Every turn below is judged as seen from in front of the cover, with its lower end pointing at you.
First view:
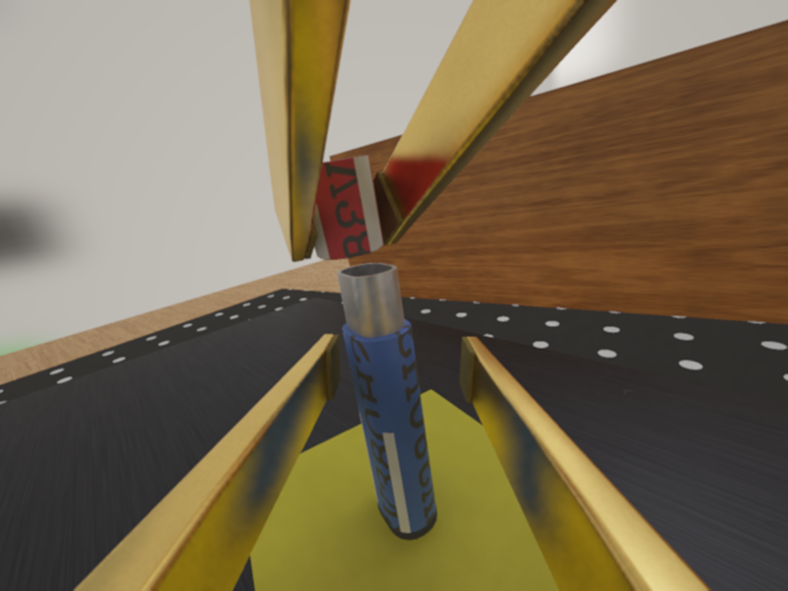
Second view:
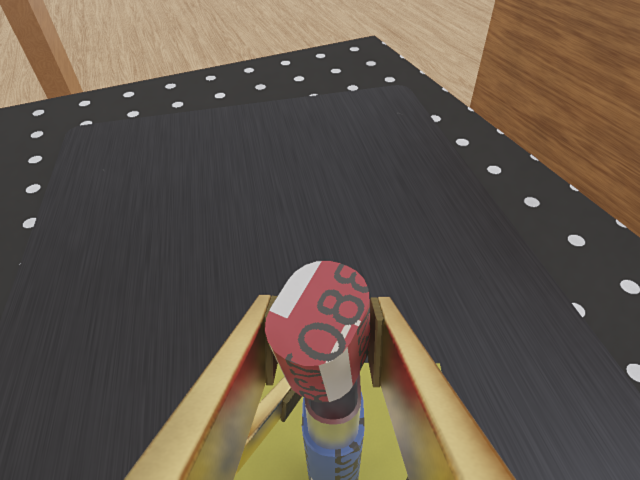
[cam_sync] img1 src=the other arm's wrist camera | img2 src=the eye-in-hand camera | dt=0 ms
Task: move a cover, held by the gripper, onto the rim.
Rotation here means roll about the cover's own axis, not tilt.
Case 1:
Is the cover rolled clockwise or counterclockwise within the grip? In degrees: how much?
counterclockwise, 26°
